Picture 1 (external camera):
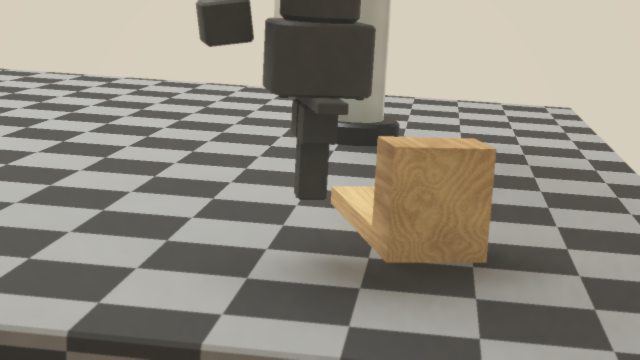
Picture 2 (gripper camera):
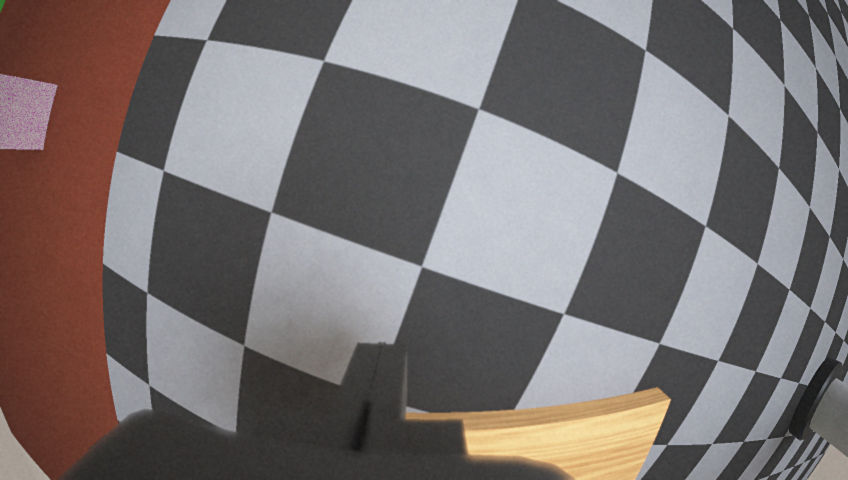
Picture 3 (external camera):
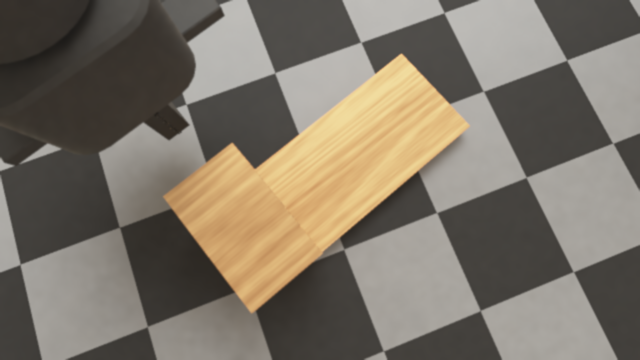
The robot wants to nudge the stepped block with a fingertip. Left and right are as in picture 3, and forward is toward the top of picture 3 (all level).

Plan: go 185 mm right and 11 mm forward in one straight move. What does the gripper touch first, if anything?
Nothing
